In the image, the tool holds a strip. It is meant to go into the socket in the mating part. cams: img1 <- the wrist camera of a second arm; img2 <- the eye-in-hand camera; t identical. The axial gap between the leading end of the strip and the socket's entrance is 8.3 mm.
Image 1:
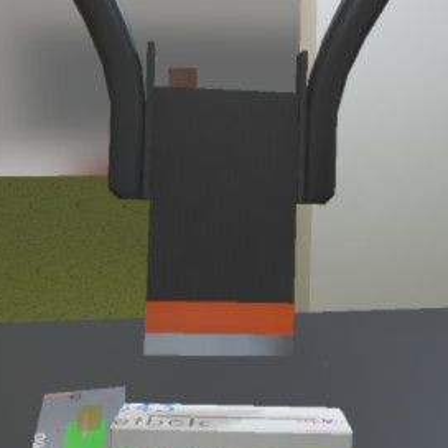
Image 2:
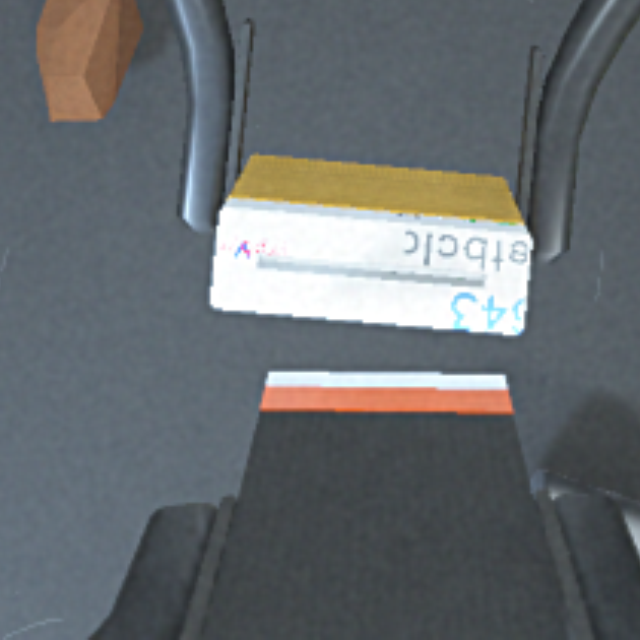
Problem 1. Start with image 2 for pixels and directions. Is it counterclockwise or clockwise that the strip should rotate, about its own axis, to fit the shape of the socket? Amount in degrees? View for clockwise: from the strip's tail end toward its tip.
Clockwise, 4°
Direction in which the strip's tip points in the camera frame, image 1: [-0.03, 1.00, -0.05]
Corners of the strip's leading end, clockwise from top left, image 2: [270, 371], [502, 374], [502, 383], [270, 380]
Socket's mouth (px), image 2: [372, 271]
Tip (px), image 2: [386, 377]
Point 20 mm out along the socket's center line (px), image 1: [235, 300]
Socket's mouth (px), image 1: [232, 416]
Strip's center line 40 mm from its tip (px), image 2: [386, 567]
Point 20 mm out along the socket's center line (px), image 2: [369, 329]
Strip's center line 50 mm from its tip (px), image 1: [227, 95]
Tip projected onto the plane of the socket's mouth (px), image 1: [217, 399]
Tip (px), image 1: [218, 355]
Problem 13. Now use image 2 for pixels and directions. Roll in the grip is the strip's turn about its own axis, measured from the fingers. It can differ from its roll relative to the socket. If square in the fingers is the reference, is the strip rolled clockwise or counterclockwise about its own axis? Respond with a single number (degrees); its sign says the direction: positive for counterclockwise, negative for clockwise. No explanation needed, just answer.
-2
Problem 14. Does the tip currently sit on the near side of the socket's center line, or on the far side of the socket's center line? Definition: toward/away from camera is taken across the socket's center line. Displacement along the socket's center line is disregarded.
Far side
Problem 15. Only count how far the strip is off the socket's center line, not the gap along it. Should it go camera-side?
Yes.
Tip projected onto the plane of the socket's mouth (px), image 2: [386, 351]
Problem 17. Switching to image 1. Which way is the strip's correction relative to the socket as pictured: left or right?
Right
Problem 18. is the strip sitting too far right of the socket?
no
